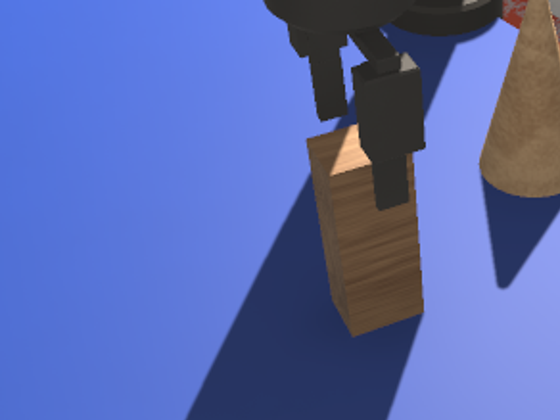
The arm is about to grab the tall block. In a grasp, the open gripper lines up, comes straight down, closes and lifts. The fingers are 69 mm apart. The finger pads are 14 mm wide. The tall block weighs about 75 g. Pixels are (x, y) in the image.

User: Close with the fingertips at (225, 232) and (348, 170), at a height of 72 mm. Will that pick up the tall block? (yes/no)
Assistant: no
